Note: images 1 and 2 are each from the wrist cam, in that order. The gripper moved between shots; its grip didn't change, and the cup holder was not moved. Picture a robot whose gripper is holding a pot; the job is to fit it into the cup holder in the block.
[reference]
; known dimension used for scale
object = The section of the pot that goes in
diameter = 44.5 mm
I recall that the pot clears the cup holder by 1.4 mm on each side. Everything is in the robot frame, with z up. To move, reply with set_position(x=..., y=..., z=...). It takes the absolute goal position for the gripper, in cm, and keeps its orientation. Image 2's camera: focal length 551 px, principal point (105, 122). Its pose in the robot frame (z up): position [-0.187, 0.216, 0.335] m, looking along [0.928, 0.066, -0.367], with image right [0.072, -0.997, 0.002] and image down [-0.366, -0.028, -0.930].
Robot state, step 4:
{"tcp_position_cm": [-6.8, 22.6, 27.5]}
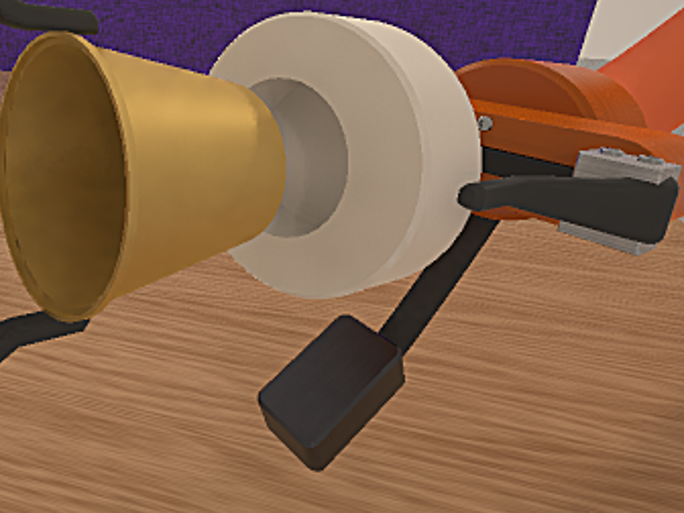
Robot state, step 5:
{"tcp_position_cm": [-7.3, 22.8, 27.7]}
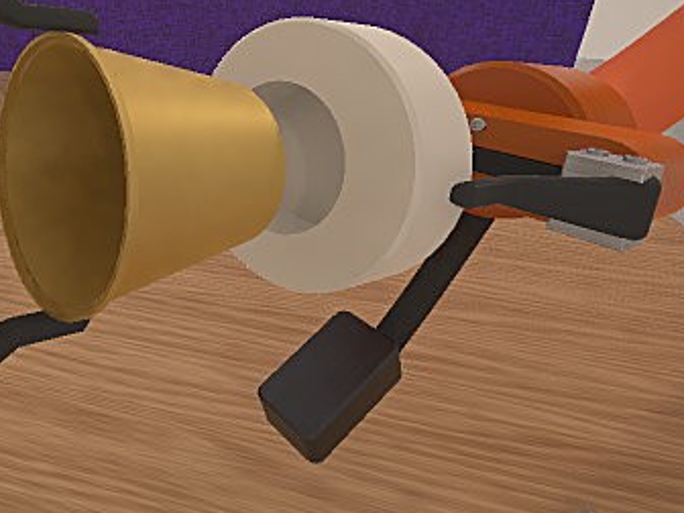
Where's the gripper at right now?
[-7.3, 22.8, 27.7]
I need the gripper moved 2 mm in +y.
set_position(x=-7.3, y=23.0, z=27.7)
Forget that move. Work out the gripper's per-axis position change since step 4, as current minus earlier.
[-0.5, 0.2, 0.2]
